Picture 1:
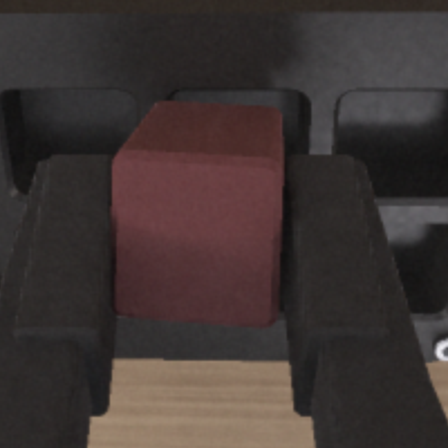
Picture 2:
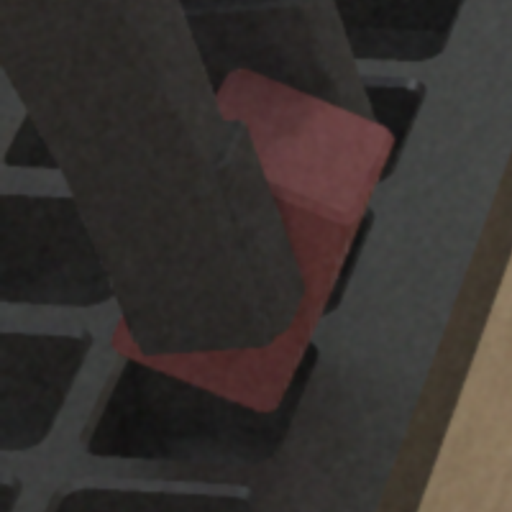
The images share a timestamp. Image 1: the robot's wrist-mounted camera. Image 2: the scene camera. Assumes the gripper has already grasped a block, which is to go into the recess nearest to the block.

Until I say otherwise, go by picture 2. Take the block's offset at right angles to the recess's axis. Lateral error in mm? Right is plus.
2.3 mm
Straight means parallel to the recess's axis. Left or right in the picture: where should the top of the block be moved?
Left
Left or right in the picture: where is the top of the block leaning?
Right
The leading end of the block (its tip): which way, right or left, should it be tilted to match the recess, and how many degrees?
Right, 23.2°
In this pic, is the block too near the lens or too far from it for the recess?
Too far
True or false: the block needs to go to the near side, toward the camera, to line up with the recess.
True
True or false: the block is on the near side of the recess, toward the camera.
False
